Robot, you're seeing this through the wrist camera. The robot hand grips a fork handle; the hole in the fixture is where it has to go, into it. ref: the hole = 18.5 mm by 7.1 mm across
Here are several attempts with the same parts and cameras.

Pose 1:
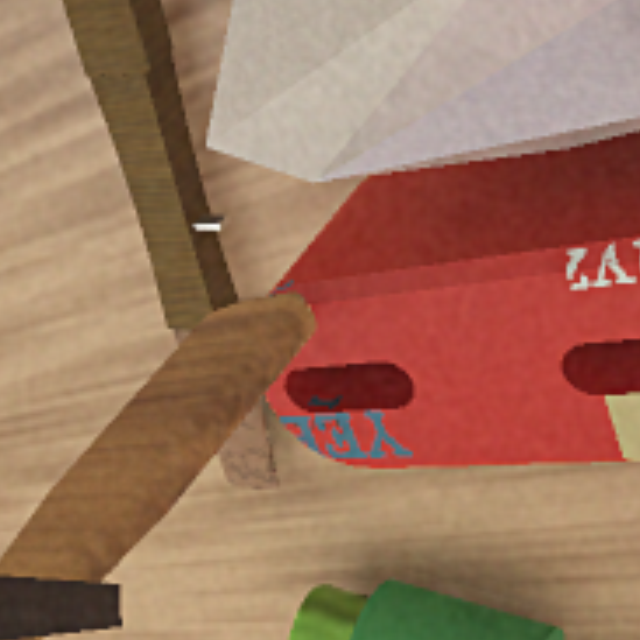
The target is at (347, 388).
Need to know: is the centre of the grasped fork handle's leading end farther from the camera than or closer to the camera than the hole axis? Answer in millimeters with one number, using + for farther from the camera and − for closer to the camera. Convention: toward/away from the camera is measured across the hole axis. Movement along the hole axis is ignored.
-3.6
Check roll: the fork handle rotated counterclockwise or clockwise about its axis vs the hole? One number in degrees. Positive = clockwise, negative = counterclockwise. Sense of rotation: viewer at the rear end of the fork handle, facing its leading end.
-2
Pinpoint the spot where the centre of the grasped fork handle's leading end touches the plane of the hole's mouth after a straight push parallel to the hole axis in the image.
(273, 306)

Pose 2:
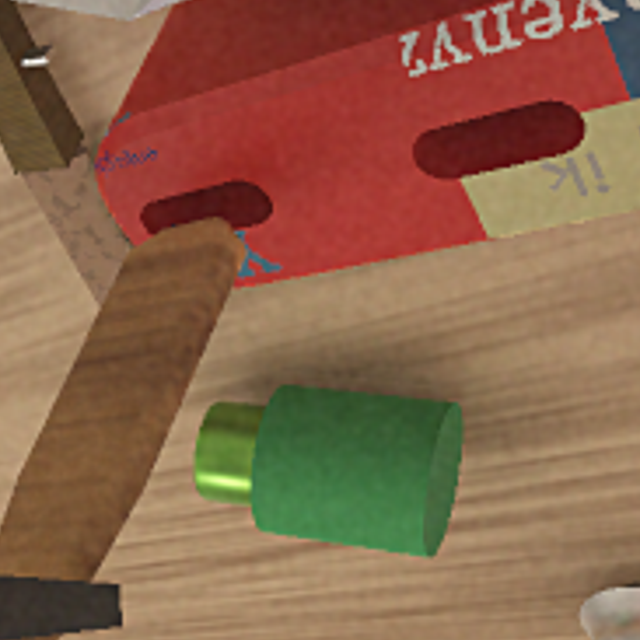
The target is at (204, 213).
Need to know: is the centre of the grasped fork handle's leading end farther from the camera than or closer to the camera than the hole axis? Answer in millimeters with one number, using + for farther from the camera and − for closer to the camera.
0.0
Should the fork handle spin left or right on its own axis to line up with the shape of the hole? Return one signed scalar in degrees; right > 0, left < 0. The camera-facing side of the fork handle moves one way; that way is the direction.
0
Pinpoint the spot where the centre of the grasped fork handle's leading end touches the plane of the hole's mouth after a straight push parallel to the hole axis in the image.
(204, 213)

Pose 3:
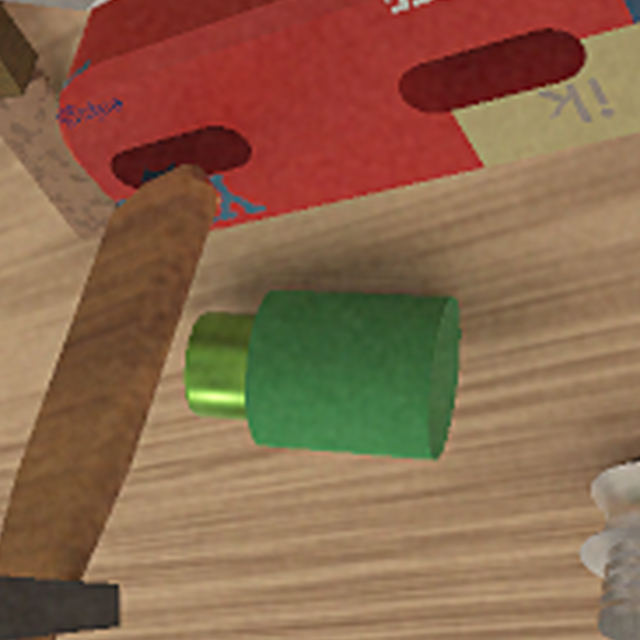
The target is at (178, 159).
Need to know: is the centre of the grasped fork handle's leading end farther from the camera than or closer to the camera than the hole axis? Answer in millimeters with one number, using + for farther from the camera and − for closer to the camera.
3.3
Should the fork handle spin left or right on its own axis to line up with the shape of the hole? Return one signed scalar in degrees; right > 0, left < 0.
13
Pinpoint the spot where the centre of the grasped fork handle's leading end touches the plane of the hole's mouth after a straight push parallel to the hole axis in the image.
(174, 177)
